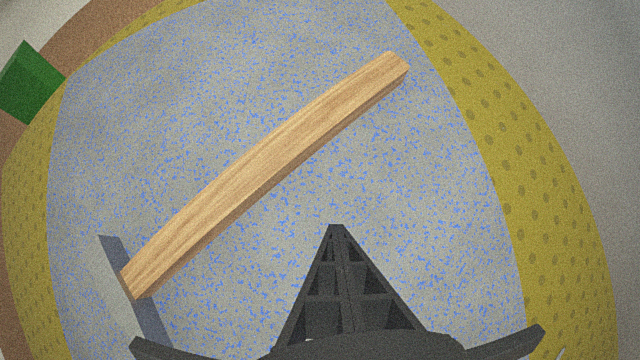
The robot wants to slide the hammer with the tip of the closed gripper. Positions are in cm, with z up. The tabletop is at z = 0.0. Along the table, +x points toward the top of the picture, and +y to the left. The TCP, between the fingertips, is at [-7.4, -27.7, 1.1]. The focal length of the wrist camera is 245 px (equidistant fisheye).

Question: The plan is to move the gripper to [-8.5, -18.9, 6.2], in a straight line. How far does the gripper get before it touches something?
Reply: All the way

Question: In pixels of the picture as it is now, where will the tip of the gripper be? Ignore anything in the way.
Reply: [137, 245]

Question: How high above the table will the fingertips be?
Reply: 6.2 cm
